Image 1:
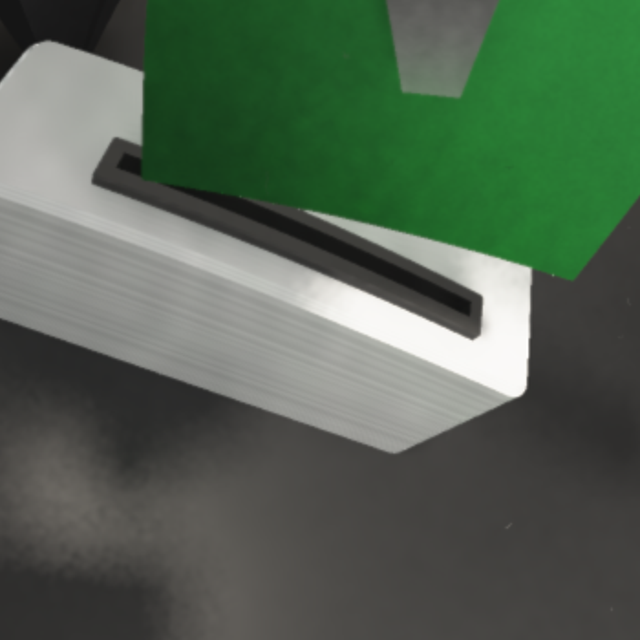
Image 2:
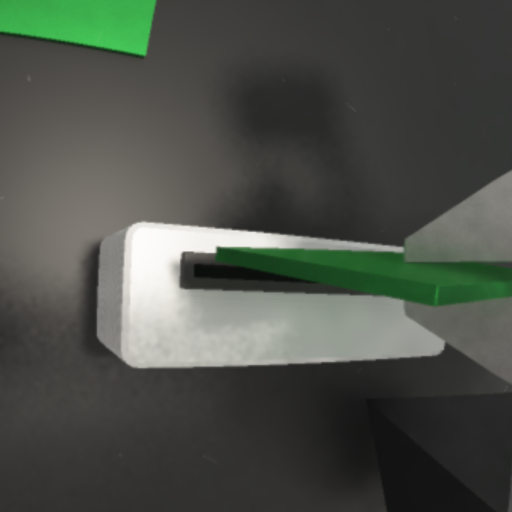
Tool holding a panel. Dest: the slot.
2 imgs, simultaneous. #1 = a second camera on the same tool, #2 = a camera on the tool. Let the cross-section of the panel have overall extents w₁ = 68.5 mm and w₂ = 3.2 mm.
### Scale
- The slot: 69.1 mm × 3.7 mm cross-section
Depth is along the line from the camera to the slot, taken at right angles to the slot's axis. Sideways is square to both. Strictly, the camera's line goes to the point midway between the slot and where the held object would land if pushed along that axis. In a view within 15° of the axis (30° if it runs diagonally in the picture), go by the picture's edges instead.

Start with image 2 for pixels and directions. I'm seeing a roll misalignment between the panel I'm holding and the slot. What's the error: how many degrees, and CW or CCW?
3° CCW

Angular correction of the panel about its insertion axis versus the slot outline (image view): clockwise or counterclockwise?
clockwise

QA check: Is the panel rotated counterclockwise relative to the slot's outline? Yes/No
Yes

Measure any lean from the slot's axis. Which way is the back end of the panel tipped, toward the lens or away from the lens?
Away from the lens

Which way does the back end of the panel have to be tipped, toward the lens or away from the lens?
Toward the lens

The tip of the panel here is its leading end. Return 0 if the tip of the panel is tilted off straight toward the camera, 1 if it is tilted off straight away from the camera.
0

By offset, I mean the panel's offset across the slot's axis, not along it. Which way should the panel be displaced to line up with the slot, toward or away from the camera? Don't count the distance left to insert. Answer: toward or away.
away

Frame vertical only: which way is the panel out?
Toward the top

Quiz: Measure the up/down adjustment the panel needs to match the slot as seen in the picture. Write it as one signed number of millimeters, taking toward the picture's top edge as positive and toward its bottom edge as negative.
-5.7 mm

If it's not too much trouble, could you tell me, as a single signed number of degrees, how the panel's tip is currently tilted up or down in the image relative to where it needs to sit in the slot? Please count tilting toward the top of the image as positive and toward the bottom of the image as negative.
+9°
